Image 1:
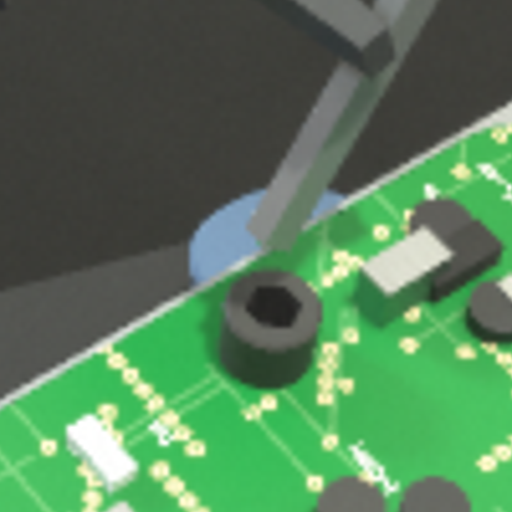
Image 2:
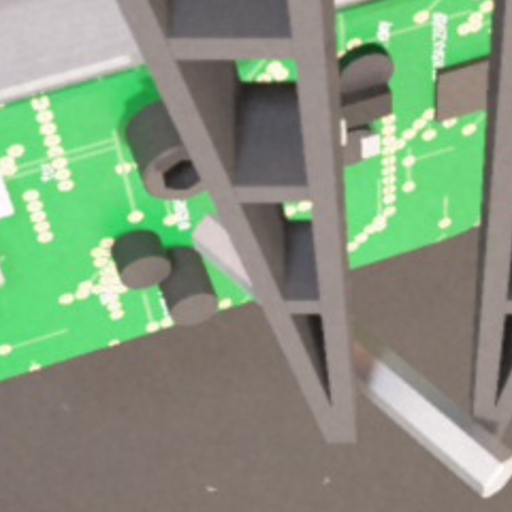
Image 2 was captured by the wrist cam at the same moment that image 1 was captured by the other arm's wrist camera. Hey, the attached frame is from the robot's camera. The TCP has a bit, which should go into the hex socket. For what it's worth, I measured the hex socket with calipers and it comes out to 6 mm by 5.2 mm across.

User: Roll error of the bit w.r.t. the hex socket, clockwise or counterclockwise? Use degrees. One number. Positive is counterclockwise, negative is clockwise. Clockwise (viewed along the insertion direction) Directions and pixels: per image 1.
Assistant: 0
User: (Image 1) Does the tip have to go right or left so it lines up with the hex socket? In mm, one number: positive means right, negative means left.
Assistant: 2
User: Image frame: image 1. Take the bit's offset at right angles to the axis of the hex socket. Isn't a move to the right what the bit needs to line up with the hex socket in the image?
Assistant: Yes
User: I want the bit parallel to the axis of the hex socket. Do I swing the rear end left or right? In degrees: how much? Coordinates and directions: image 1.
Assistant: Left, 17°
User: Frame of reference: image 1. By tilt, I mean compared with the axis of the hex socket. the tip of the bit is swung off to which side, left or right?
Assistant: left
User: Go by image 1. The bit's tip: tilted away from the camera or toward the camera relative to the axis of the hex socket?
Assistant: Toward
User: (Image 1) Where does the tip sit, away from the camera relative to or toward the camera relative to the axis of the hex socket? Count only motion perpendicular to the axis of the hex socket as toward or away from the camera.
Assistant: Away
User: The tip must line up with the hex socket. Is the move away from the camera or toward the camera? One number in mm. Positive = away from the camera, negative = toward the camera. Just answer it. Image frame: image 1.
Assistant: -2
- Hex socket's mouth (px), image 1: [273, 306]
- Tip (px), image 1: [269, 236]
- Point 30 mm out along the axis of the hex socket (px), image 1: [306, 120]
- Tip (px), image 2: [207, 226]
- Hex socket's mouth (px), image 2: [184, 175]
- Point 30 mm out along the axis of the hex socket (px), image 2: [265, 380]
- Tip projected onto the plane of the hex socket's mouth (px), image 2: [182, 163]
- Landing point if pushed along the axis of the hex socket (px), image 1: [259, 292]
